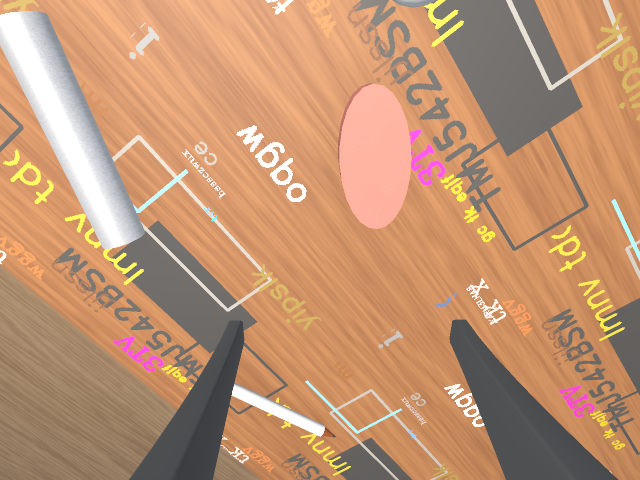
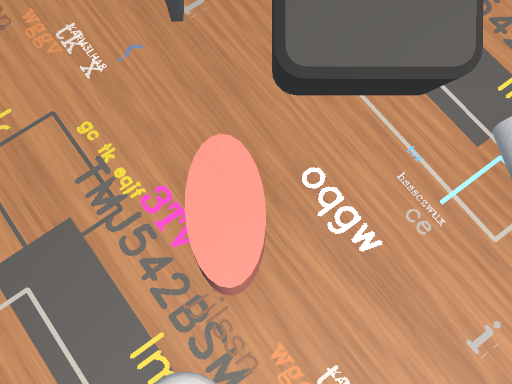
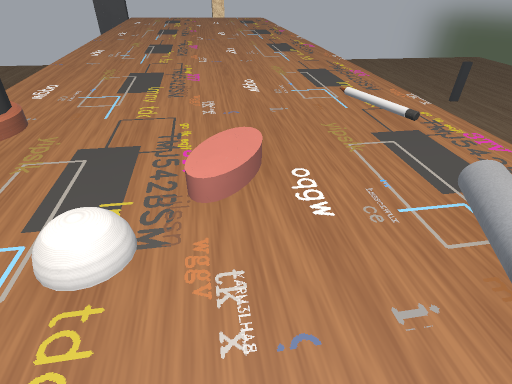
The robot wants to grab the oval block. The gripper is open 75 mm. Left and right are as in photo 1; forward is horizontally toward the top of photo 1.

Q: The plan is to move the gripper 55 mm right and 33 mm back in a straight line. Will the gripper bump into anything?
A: No.
